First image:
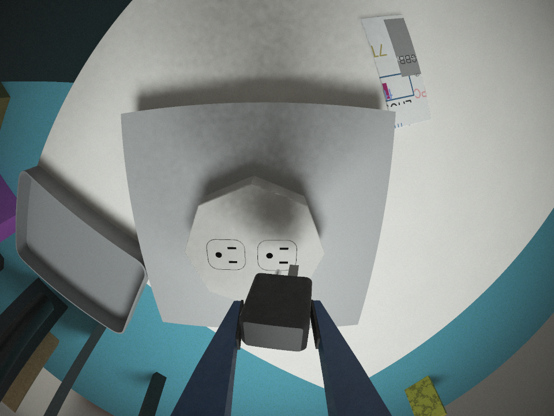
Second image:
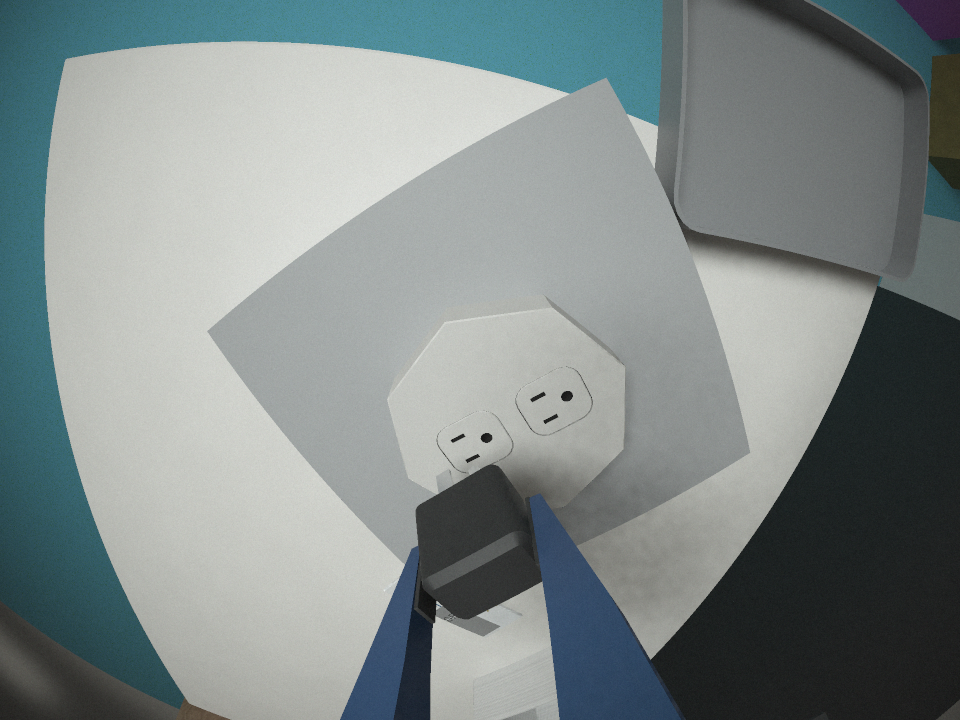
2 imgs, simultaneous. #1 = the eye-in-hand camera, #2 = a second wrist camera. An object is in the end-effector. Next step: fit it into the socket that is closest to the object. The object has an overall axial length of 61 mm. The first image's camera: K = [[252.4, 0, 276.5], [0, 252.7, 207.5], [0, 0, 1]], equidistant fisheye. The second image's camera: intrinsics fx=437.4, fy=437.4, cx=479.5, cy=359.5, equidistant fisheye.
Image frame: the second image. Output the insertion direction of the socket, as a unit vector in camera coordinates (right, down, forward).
[-0.02, -0.38, 0.93]
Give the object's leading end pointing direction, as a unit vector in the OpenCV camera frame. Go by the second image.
[-0.17, -0.30, 0.94]
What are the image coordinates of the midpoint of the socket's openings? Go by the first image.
(277, 255)
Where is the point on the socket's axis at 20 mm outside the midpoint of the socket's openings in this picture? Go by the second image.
(475, 470)
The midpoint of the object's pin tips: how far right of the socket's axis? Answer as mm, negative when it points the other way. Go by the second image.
-6
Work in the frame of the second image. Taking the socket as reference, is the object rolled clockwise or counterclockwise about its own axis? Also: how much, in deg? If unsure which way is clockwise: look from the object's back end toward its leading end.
0°
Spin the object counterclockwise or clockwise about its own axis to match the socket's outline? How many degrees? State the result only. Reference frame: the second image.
0°
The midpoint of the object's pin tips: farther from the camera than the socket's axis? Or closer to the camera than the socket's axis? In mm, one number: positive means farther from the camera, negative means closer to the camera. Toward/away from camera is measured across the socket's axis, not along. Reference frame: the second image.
3
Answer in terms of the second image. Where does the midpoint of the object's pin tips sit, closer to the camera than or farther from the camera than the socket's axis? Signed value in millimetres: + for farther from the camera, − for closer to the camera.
3
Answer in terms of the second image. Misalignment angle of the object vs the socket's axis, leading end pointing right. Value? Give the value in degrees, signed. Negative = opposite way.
-9
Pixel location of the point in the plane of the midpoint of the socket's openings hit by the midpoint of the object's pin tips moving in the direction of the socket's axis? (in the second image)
(462, 448)
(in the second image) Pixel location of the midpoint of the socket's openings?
(475, 443)
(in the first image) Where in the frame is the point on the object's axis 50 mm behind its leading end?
(275, 323)
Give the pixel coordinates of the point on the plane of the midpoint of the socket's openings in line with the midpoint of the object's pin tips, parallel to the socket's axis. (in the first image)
(285, 256)
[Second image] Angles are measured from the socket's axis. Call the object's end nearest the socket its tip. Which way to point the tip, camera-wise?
Toward the camera.
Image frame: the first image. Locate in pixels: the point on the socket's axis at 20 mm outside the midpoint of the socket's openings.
(277, 270)
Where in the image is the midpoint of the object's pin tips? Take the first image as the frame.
(286, 272)
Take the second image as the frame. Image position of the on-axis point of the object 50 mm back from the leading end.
(484, 561)
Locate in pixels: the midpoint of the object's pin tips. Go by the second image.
(462, 477)
